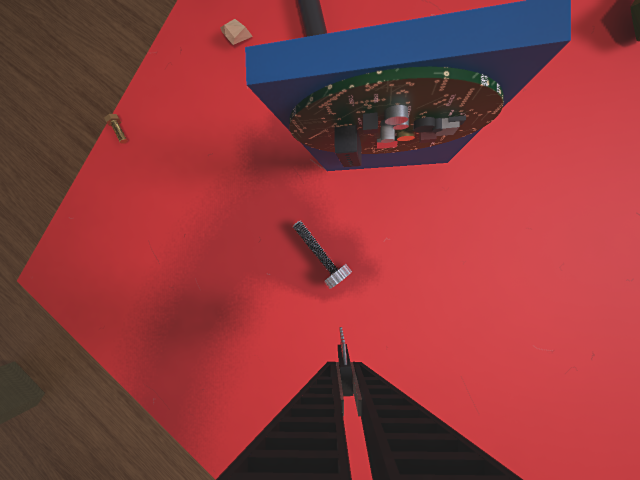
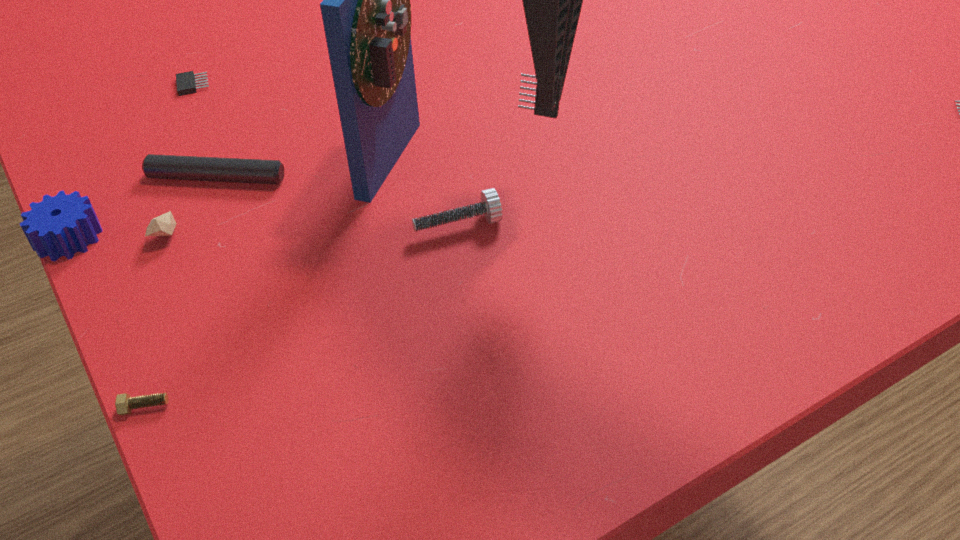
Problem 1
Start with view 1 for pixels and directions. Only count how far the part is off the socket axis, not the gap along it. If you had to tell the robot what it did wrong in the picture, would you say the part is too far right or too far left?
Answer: I'd say it's too far left.

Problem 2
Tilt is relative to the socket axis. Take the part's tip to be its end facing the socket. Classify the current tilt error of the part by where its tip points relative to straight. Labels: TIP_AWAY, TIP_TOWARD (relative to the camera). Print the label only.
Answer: TIP_TOWARD

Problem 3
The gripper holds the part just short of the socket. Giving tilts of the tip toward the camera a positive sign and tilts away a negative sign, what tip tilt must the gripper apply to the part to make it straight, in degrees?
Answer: -2°

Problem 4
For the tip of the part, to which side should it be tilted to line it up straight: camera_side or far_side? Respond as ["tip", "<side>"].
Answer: ["tip", "far_side"]

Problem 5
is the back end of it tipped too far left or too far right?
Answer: right

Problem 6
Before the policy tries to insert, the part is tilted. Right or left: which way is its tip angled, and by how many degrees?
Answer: Left, 3 degrees
